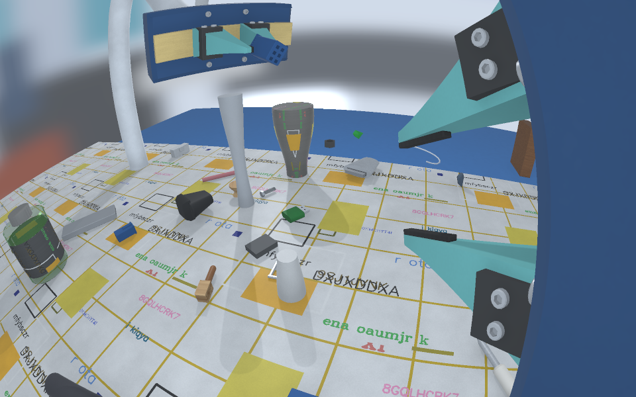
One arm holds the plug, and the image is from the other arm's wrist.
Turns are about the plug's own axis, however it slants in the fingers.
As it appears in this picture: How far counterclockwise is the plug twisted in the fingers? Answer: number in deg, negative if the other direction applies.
-31.1
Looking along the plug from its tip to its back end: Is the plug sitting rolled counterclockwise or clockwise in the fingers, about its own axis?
Clockwise
